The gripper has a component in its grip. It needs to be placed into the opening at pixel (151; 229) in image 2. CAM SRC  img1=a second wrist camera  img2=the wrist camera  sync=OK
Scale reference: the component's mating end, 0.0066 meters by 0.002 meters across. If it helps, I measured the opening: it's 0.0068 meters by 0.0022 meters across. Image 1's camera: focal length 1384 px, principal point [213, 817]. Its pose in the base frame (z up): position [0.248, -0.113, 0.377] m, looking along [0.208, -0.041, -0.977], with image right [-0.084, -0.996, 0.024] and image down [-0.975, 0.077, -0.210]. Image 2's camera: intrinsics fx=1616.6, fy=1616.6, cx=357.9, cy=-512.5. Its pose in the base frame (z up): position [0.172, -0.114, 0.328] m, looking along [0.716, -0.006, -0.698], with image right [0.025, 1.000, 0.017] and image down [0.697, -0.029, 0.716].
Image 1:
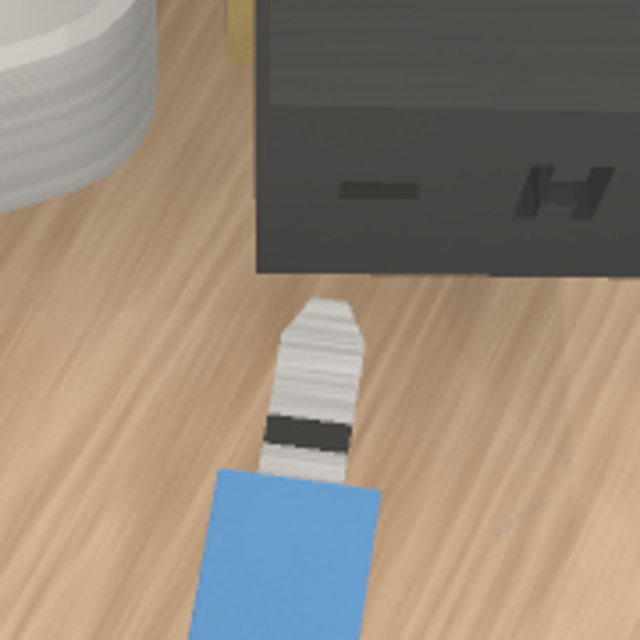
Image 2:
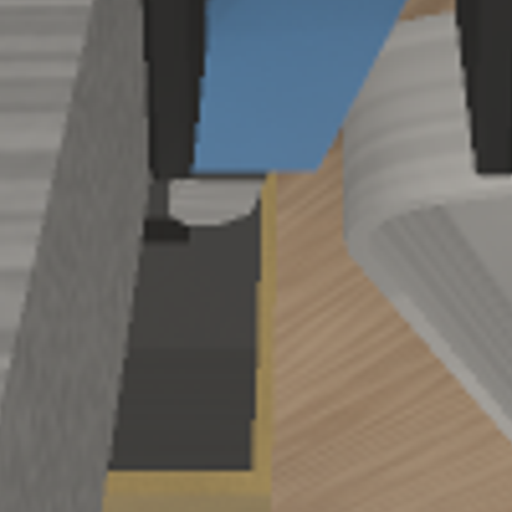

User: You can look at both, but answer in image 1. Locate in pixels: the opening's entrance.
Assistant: [379, 190]

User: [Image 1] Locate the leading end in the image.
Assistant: [330, 301]

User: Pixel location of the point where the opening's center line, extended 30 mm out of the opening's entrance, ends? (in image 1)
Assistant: [388, 522]

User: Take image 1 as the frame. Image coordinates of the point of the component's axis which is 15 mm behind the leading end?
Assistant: [301, 473]

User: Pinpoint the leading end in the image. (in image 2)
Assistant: [201, 219]

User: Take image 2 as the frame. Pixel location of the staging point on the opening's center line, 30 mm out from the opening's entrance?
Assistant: [139, 85]

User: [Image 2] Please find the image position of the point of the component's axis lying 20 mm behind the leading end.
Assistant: [243, 120]

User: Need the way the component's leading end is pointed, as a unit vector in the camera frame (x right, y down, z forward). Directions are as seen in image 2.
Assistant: [-0.22, 0.68, 0.70]

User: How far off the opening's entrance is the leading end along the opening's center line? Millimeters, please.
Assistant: 12.9 mm

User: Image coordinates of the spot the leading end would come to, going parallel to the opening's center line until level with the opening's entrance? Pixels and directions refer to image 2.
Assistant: [203, 273]

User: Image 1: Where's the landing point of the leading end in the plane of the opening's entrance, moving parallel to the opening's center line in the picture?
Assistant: [327, 159]

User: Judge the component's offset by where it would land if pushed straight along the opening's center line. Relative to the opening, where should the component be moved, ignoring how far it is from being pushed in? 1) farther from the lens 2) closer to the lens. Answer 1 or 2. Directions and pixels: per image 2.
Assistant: 1

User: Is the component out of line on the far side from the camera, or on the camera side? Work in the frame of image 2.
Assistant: On the camera side, 4.3 mm.

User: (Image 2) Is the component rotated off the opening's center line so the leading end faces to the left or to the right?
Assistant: left

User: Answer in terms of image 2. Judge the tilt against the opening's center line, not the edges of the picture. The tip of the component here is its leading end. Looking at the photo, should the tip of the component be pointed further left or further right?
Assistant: It should be pointed further right.

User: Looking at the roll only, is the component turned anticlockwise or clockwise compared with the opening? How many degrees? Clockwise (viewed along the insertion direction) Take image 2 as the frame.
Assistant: 3 deg anticlockwise

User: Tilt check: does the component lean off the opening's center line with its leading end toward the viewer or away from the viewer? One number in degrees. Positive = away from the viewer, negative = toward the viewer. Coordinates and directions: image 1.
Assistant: 1
